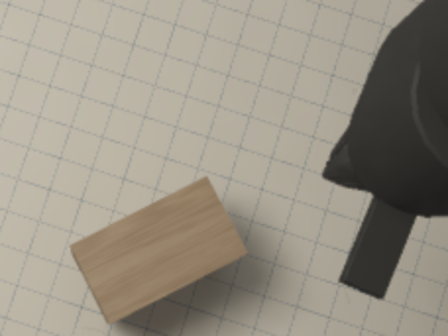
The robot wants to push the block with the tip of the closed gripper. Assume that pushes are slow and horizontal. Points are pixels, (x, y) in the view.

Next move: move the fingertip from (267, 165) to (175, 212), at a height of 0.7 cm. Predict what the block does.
It slides, and turns counterclockwise by about 15° (seen from above).
